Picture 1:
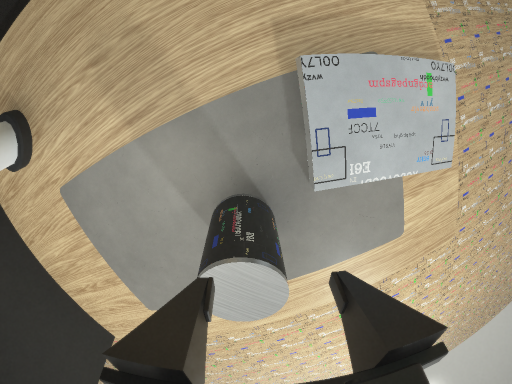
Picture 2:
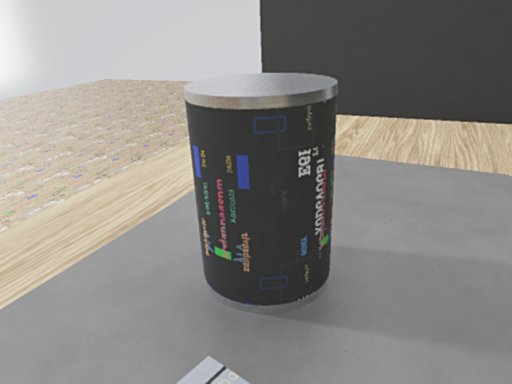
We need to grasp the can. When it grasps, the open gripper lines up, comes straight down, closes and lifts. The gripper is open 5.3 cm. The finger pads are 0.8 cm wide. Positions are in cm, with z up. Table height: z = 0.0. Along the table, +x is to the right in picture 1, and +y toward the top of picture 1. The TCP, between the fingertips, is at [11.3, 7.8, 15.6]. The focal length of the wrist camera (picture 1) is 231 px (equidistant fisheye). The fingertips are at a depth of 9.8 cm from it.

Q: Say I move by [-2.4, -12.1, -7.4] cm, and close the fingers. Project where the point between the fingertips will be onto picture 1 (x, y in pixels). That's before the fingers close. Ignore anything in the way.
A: [237, 309]

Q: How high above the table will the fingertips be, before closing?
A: 8.3 cm

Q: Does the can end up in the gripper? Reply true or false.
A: false

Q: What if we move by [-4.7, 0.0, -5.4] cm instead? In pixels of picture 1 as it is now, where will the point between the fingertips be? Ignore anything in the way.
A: [192, 220]

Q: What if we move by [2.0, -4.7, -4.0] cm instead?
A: [292, 285]

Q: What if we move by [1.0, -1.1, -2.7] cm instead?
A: [285, 260]

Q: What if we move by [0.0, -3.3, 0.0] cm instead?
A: [270, 321]

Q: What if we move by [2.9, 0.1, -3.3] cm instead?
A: [317, 236]

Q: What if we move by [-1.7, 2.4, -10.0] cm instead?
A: [239, 162]

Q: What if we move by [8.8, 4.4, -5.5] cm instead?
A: [396, 155]

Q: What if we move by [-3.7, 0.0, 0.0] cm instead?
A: [191, 281]
